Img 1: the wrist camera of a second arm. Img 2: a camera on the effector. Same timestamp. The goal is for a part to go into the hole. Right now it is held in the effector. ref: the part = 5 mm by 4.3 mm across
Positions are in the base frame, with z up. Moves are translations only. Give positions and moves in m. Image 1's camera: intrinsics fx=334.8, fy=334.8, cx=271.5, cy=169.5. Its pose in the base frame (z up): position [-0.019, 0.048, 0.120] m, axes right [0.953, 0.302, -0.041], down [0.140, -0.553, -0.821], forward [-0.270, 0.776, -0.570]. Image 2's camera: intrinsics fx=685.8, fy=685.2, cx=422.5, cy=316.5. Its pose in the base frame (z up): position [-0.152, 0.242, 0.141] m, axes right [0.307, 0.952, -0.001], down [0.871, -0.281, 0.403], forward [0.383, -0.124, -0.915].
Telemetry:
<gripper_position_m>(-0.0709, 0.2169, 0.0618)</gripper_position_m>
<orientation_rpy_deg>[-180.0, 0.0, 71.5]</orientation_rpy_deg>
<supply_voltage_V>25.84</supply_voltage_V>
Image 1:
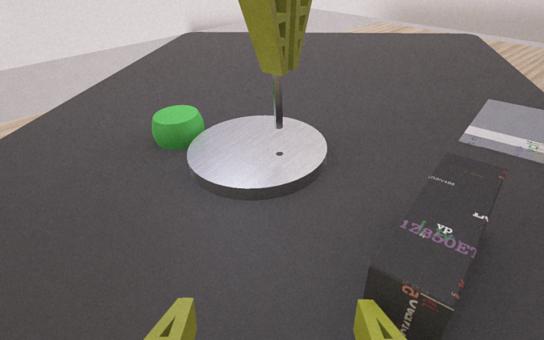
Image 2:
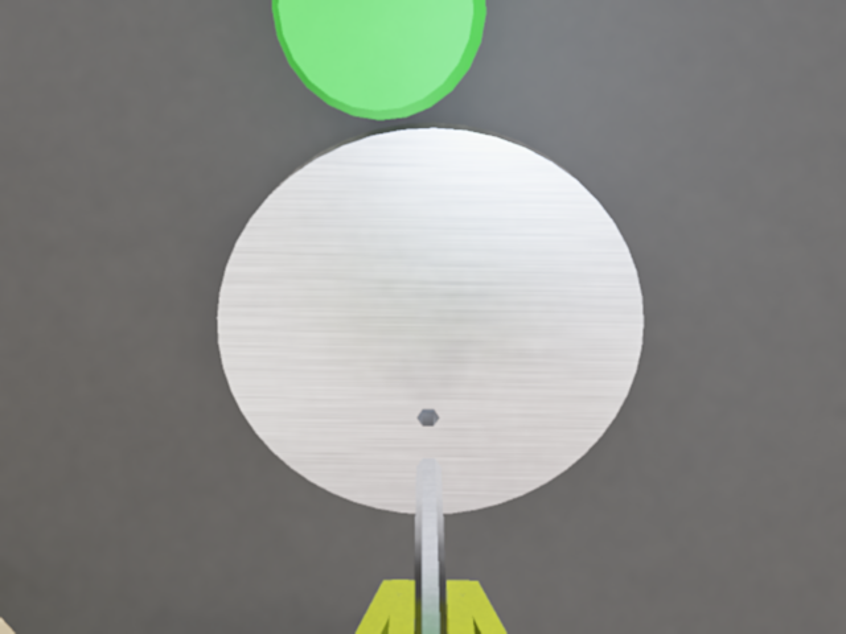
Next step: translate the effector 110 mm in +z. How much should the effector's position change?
(0.0000, 0.0000, 0.1100)

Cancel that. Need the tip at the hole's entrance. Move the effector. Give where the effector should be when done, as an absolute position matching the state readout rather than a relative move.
(-0.0709, 0.2169, 0.0436)
